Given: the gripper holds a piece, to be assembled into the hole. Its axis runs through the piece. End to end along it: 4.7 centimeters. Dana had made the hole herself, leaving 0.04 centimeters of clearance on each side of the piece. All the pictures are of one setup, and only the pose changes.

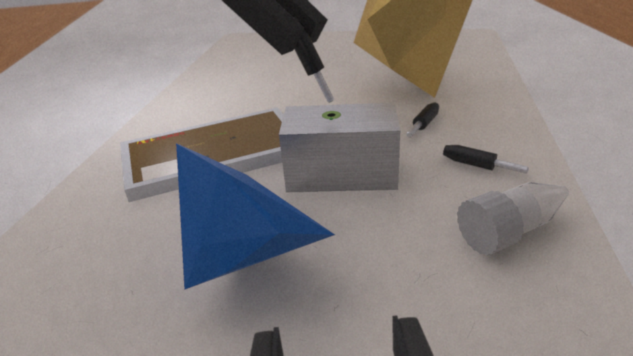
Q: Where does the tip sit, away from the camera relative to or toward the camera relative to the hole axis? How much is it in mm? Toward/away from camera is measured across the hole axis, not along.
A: toward, 1.6 mm

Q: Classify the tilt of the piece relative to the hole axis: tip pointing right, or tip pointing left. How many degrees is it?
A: right, 23.4°
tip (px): x=331, y=101
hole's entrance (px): x=331, y=115
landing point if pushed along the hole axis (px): x=332, y=116

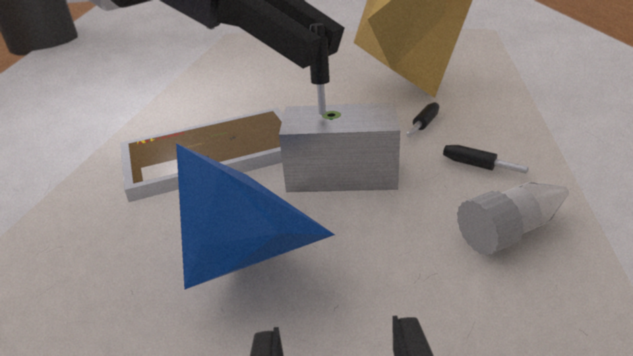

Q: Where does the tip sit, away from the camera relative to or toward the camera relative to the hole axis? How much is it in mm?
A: toward, 2.5 mm

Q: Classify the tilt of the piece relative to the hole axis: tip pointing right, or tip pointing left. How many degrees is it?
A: right, 0.1°
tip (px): x=322, y=113
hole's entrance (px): x=331, y=115
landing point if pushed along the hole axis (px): x=322, y=117

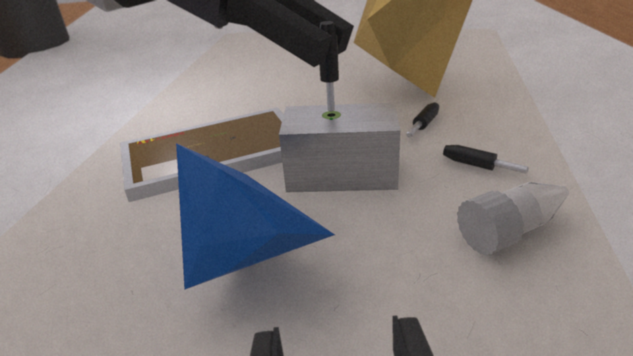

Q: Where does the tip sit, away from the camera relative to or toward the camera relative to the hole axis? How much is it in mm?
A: 0.0 mm

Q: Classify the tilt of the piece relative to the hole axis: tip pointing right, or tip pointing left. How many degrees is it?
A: 0.0°
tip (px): x=331, y=110
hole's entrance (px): x=331, y=115
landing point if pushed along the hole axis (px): x=331, y=115

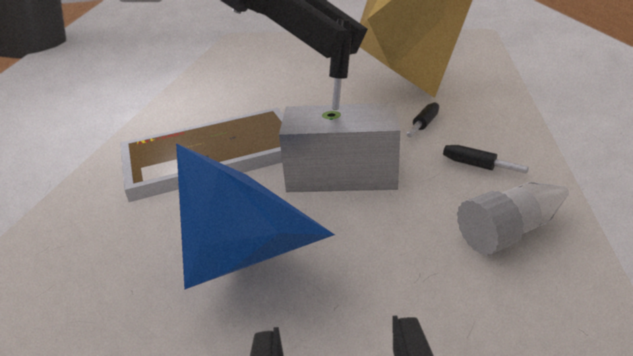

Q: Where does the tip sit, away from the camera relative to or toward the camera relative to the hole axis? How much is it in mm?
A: away, 1.7 mm

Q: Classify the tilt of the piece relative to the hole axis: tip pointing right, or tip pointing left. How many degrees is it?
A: left, 7.7°
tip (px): x=335, y=109
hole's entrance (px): x=331, y=115
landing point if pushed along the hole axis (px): x=335, y=113

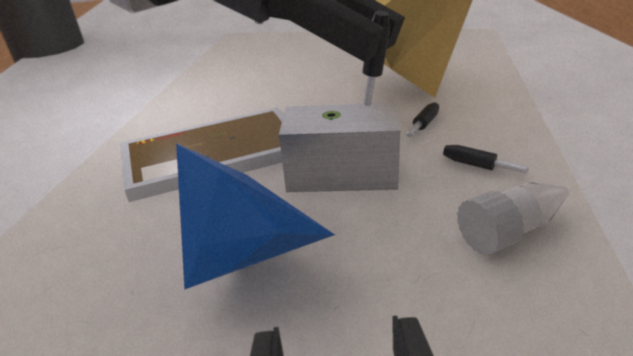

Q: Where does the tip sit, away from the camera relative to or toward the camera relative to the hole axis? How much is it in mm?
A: toward, 11.2 mm

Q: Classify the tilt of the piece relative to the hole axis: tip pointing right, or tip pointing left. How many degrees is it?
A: left, 7.9°
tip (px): x=367, y=104
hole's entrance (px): x=331, y=115
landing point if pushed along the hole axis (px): x=367, y=123

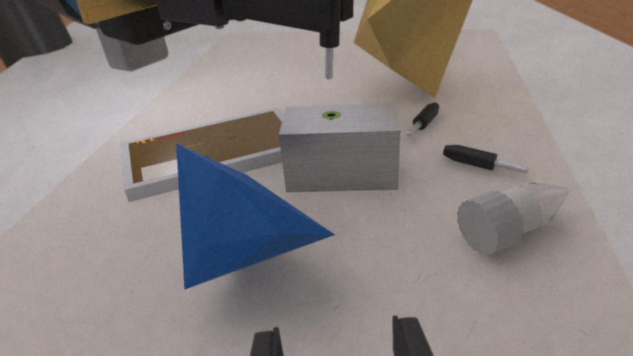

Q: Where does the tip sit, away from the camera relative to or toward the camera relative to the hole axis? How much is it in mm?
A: toward, 3.0 mm

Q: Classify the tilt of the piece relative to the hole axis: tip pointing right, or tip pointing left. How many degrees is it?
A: left, 3.6°
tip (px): x=328, y=78
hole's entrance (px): x=331, y=115
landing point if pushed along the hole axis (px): x=330, y=117

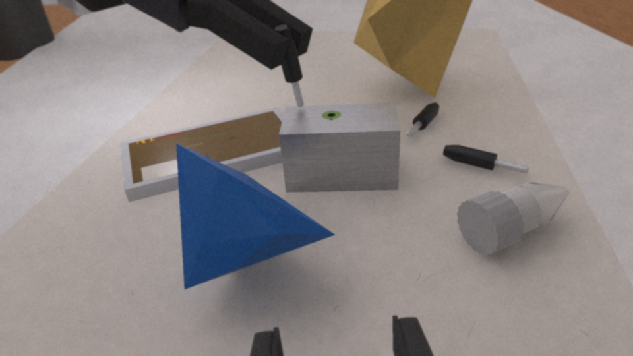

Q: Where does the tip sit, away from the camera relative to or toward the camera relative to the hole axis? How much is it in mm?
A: away, 11.1 mm

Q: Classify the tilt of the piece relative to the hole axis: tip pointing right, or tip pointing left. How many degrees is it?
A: right, 7.3°
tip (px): x=300, y=105
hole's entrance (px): x=331, y=115
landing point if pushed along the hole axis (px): x=301, y=108

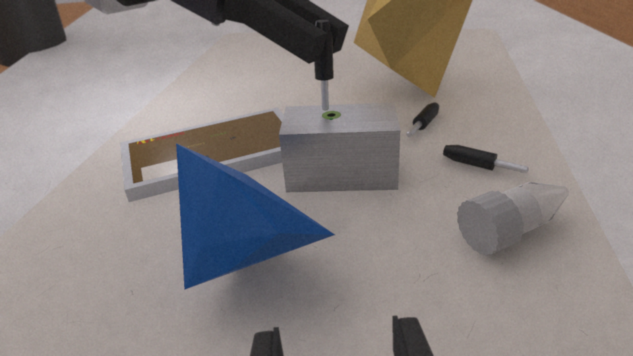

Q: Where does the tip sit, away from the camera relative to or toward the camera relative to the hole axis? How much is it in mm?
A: away, 1.5 mm

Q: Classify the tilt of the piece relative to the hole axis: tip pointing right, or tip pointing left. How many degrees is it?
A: left, 1.1°
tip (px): x=325, y=109
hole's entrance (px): x=331, y=115
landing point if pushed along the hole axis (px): x=325, y=114
